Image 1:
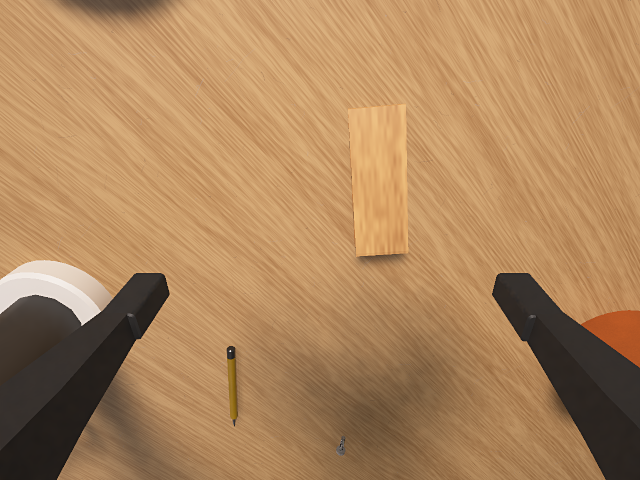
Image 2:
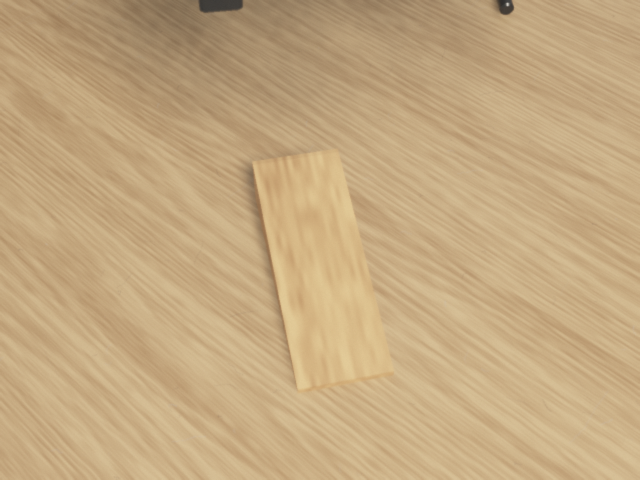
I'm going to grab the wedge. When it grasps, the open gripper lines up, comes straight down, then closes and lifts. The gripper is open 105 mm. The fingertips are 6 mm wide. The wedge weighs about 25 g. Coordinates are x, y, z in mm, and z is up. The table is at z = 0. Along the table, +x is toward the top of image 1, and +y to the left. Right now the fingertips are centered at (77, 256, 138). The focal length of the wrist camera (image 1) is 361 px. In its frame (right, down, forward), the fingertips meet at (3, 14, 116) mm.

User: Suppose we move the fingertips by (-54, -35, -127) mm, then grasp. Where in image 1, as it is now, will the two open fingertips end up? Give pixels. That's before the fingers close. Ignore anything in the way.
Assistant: (304, 244) and (454, 243)

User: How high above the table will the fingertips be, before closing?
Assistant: 11 mm

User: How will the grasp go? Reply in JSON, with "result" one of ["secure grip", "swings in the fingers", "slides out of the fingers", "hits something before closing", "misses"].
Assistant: {"result": "secure grip"}

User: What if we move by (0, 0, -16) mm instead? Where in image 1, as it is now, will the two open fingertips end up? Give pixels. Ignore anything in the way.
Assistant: (185, 259) and (476, 258)

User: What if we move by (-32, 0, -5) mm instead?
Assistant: (189, 345) and (468, 346)
